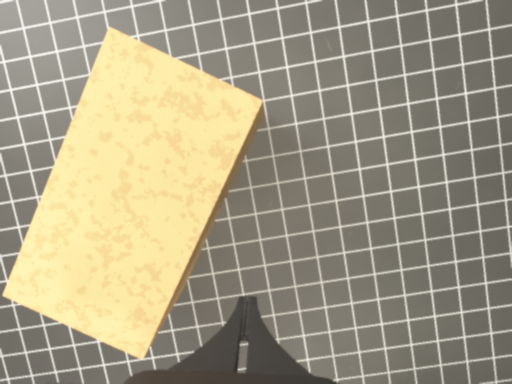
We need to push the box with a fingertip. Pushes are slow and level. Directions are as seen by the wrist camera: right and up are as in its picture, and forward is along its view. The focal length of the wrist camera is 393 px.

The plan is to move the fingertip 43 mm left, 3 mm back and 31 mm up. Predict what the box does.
It slides, and turns clockwise by about 15° (seen from above).

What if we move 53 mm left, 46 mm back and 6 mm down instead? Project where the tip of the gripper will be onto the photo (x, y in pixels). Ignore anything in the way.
(89, 352)

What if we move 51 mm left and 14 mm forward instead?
(145, 291)

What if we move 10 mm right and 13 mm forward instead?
(269, 292)

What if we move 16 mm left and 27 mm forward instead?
(219, 285)

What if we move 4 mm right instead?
(255, 299)

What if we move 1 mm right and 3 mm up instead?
(249, 292)
